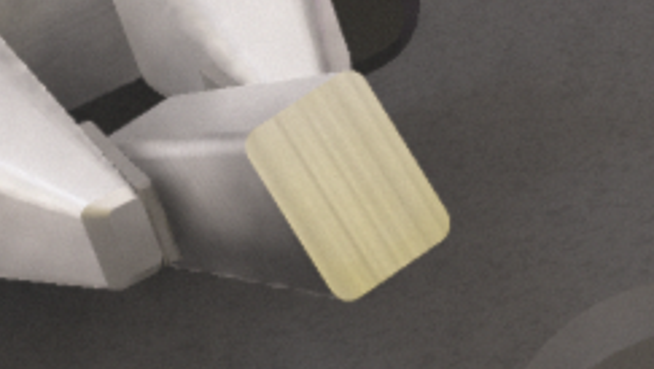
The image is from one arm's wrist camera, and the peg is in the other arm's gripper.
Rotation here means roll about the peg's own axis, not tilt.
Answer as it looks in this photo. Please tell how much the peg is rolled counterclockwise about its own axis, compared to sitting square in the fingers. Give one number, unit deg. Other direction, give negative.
8
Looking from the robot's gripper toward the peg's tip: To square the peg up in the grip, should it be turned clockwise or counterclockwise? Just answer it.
counterclockwise
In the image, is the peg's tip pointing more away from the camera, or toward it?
toward
